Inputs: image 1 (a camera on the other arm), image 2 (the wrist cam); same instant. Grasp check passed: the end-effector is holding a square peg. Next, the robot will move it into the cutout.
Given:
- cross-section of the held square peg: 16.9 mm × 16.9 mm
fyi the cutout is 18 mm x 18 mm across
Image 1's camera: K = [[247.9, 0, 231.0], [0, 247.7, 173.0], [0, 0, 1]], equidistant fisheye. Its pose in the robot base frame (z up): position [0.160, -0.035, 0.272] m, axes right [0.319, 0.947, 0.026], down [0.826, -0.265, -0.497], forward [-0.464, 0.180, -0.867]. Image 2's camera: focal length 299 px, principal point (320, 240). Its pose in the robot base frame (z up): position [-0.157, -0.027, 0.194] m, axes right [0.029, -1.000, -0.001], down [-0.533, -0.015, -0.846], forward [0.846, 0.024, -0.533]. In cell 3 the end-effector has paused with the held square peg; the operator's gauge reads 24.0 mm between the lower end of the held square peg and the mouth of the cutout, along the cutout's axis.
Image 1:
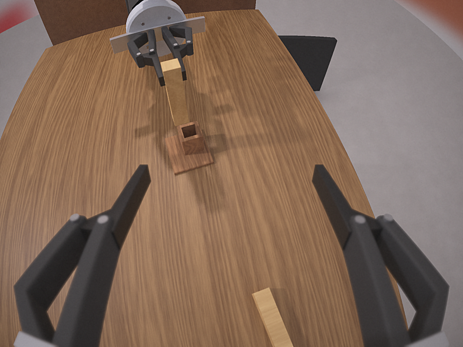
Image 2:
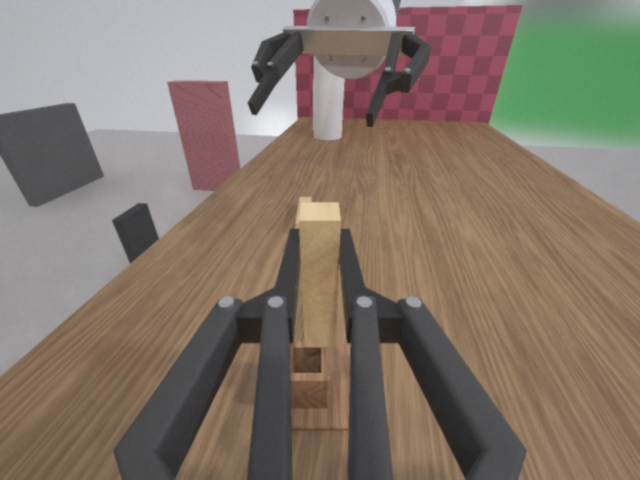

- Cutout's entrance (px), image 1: (189, 130)
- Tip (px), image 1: (180, 119)
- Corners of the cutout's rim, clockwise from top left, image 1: (181, 127), (194, 123), (198, 134), (184, 138)
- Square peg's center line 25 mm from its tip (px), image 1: (177, 104)
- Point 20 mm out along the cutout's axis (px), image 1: (187, 120)
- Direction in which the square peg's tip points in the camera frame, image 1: [-0.03, 0.50, 0.87]
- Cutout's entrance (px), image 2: (306, 359)
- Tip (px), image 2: (320, 334)
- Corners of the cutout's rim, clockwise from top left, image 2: (293, 347), (321, 347), (321, 372), (290, 372)
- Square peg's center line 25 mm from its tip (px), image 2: (320, 302)
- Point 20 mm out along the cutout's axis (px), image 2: (306, 337)
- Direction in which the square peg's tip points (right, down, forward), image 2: [0.00, 0.85, 0.53]
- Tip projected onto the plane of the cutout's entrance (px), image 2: (320, 360)
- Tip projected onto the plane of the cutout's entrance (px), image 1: (183, 132)

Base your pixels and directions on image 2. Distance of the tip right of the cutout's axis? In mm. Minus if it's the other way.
8
